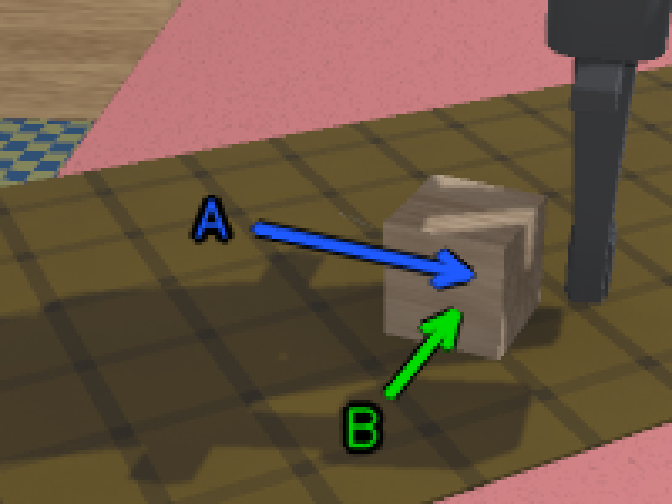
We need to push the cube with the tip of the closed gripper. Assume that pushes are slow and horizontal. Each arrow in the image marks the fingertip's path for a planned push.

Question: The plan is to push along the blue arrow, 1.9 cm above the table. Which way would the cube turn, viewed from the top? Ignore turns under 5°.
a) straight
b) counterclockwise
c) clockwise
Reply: b
